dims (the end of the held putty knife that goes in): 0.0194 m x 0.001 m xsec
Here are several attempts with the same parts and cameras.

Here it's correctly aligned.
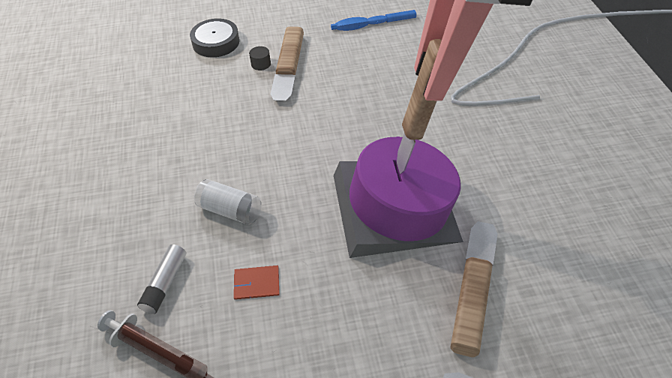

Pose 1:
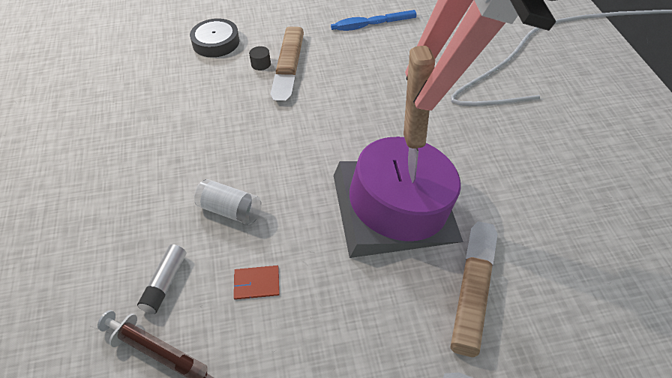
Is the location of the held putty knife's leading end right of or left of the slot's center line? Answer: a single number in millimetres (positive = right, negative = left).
11

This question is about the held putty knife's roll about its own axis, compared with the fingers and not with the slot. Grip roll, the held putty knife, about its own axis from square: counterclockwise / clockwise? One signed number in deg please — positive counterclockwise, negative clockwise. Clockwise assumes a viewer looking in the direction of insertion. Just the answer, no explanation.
0.8
